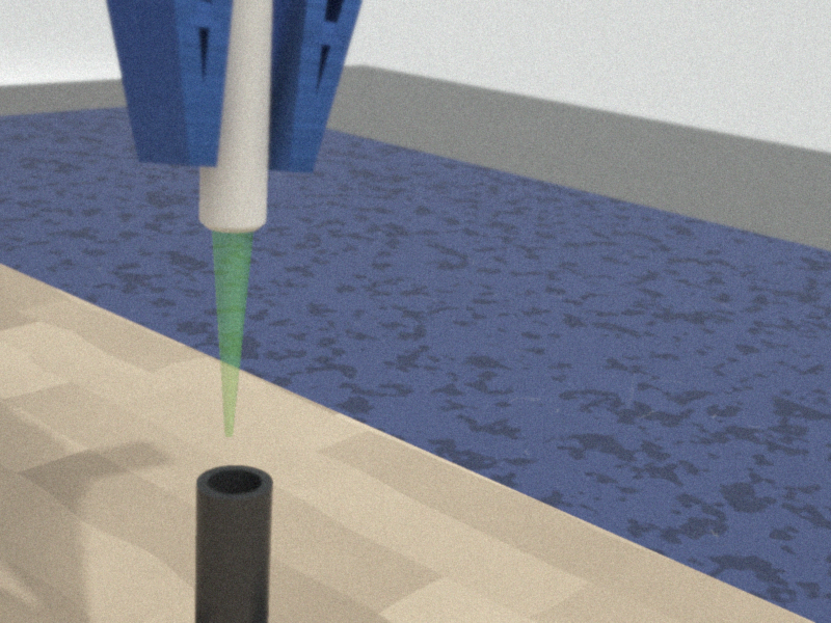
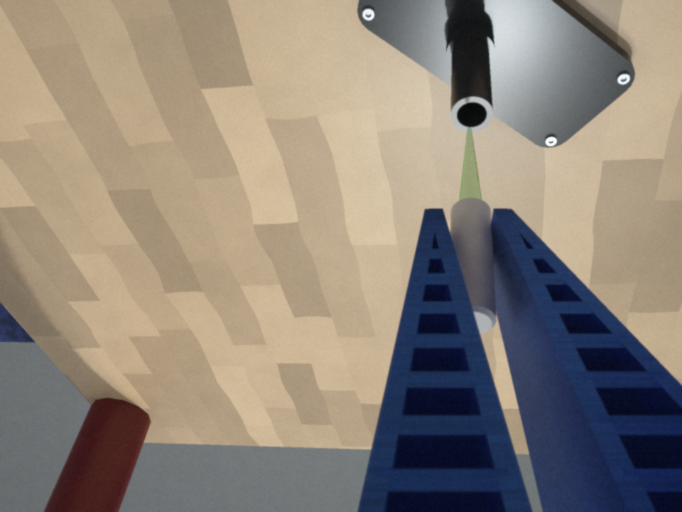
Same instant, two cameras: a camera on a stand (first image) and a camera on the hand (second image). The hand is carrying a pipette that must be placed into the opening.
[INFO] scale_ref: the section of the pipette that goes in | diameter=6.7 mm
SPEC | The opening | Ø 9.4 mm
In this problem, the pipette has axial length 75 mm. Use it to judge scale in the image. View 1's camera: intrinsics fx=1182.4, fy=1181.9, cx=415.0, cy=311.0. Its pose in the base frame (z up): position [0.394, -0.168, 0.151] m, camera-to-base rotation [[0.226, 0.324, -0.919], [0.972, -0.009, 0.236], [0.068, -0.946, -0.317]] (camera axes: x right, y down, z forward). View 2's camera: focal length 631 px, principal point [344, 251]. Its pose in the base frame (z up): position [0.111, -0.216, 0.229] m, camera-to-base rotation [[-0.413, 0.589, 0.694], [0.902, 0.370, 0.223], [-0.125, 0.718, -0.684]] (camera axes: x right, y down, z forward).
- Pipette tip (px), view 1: [228, 435]
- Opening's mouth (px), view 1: [234, 481]
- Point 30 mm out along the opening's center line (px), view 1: [238, 318]
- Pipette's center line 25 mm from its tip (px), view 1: [231, 297]
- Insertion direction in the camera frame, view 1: [-0.07, 0.95, 0.32]
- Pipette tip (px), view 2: [469, 128]
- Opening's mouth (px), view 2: [471, 114]
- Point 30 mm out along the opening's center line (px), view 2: [473, 175]
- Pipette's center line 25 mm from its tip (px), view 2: [470, 181]
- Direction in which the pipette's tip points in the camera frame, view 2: [0.13, -0.72, 0.68]
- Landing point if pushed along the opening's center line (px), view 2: [469, 112]
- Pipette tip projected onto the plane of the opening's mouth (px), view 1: [227, 481]

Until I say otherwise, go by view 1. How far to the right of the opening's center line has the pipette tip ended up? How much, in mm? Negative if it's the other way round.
-1.2

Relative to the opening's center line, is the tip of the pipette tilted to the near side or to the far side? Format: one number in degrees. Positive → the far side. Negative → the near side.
0

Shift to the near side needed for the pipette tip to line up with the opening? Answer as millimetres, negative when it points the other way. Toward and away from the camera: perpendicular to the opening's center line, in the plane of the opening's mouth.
+0.2
